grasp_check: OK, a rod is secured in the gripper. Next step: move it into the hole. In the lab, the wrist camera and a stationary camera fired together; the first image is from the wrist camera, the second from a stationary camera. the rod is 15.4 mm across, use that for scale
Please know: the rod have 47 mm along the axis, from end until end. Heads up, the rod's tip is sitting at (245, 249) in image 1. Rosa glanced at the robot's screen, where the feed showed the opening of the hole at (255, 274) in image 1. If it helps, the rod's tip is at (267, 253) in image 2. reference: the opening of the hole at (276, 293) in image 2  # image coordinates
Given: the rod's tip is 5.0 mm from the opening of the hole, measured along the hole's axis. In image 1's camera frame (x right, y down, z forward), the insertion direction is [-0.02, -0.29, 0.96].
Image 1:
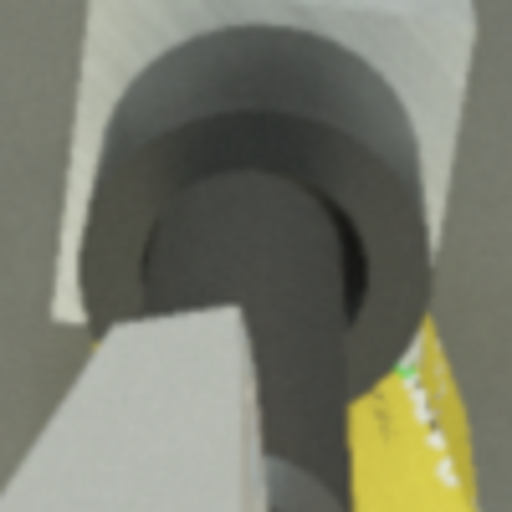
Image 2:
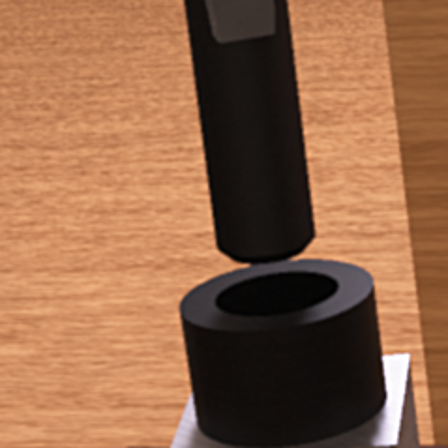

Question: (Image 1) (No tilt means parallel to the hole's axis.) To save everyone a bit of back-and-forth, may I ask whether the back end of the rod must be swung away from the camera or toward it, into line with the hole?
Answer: Away
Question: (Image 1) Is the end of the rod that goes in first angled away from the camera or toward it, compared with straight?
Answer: away
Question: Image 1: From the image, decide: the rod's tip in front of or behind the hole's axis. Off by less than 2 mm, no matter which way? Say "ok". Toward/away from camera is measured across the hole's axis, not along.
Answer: In front
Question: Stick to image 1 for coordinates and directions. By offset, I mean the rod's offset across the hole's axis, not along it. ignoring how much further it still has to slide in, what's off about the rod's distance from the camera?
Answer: it's too close
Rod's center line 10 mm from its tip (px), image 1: (243, 305)
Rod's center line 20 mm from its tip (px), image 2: (252, 128)
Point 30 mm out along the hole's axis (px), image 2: (251, 106)
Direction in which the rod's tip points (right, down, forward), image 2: [0.08, 0.96, 0.26]
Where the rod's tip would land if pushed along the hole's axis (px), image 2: (272, 283)
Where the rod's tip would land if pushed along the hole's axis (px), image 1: (247, 221)
